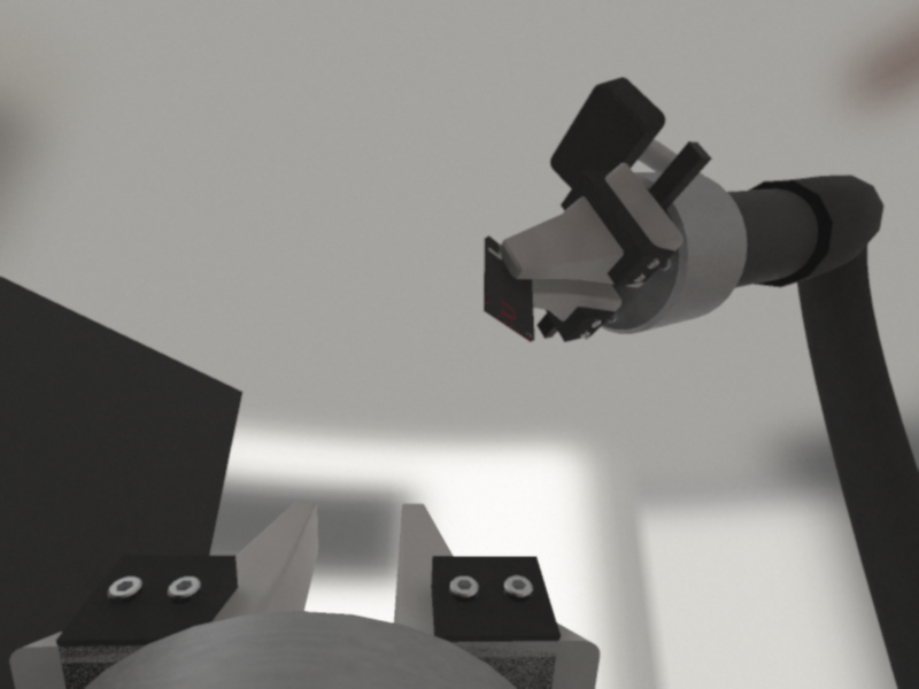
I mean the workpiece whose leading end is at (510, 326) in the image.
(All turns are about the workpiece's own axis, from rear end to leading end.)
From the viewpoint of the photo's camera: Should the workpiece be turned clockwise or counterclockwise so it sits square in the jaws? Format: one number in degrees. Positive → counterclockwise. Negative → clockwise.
24.7
